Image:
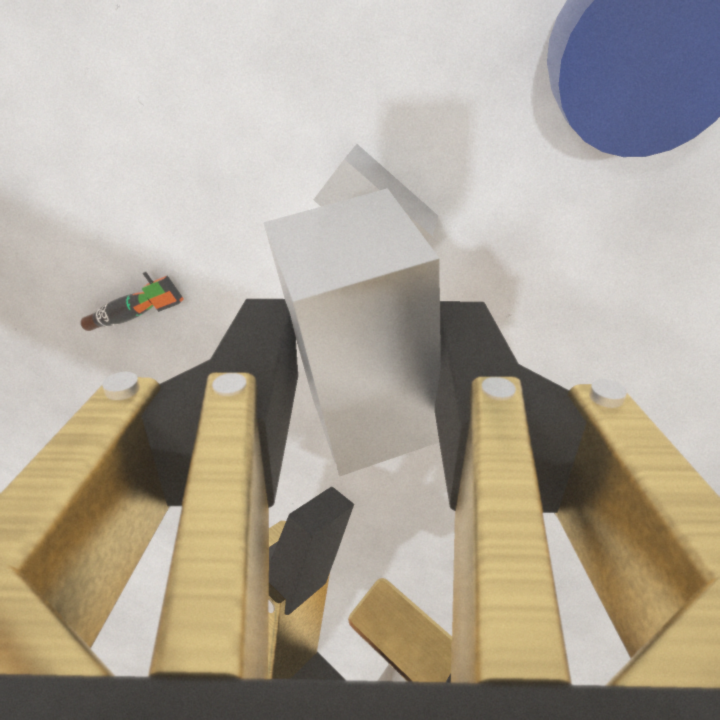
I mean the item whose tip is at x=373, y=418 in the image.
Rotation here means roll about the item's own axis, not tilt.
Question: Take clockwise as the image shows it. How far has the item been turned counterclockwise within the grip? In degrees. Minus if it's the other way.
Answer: 19
